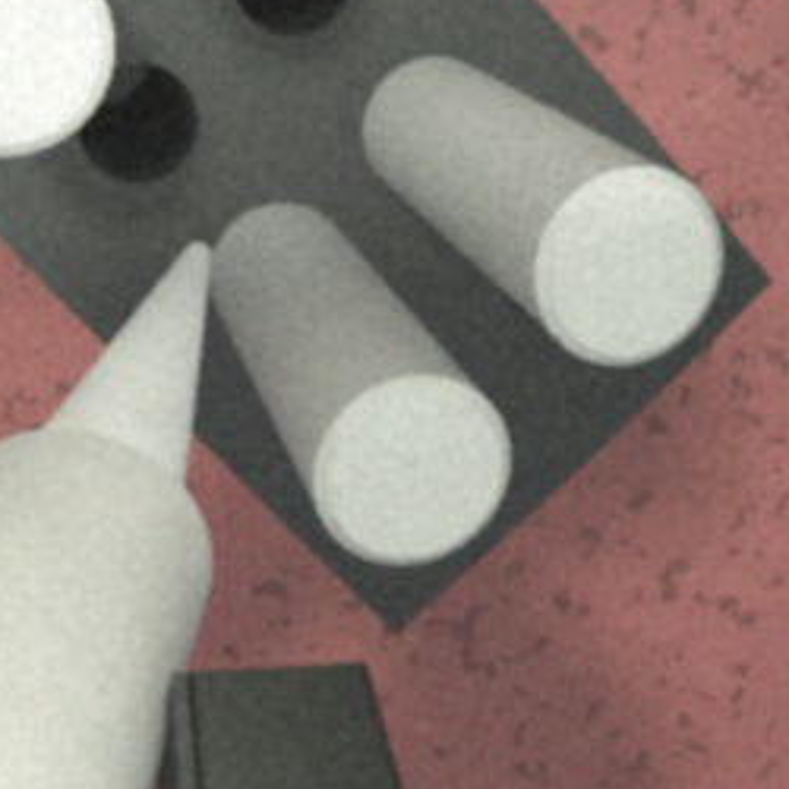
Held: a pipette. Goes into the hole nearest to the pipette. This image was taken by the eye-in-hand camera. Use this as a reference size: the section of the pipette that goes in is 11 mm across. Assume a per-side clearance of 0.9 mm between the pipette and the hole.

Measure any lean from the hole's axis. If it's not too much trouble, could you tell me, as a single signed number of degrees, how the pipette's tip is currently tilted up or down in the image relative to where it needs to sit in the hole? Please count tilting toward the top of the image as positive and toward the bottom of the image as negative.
+5°
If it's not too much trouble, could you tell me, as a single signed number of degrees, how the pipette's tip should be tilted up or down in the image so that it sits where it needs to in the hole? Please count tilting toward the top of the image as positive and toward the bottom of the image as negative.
-5°
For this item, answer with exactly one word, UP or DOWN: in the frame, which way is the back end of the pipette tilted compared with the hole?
DOWN
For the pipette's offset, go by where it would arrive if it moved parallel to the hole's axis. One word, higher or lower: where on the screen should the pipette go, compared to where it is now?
higher
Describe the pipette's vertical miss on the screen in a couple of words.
Too far down
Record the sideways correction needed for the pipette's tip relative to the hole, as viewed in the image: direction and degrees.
Left, 15°
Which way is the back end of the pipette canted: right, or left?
It's canted left.
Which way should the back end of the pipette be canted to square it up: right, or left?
It should be canted right.
